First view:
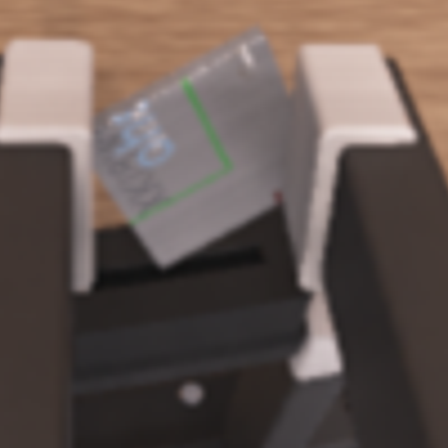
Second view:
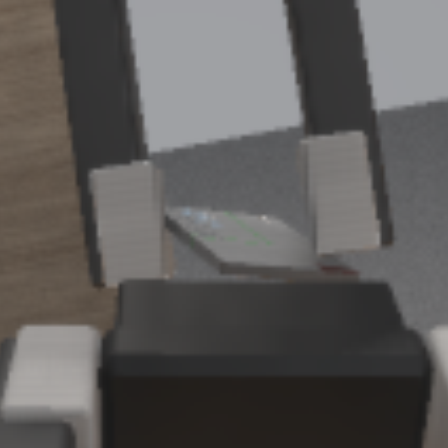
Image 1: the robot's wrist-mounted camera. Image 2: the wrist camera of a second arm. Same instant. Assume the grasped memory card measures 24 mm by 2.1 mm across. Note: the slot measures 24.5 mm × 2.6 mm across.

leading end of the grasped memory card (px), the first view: [239, 218]
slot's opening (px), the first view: [177, 266]
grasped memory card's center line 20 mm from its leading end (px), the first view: [197, 139]
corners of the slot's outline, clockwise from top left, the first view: [90, 271], [258, 244], [262, 260], [93, 288]
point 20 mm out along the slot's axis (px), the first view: [187, 202]
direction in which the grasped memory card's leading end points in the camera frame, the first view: [0.32, 0.64, 0.70]
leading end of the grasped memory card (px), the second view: [293, 274]
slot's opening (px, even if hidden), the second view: [253, 331]
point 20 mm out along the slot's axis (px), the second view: [244, 267]
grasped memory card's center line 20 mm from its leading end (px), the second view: [241, 236]
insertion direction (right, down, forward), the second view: [0.01, 0.40, -0.92]
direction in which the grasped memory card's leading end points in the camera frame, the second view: [0.35, 0.27, -0.90]
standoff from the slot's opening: 15 mm
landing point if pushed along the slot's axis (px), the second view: [304, 324]
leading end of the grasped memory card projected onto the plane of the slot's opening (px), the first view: [227, 266]
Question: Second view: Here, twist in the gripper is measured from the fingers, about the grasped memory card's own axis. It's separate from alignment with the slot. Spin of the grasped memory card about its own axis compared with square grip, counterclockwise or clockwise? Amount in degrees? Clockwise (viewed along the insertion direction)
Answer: 21.8° counterclockwise
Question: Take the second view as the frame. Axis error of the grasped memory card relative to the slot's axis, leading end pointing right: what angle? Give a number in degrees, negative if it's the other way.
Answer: 20.7
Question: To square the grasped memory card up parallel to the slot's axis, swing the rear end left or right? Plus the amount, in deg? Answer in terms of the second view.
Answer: 20.7° right
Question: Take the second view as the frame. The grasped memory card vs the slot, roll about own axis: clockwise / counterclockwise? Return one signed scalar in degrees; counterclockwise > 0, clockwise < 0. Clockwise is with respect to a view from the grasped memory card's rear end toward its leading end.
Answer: 12.6
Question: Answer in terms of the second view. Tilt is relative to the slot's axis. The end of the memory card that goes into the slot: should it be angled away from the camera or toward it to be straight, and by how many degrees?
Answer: Away from the camera, 2.5°
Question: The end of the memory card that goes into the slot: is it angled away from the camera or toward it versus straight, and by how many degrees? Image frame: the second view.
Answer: Toward the camera, 2.5°
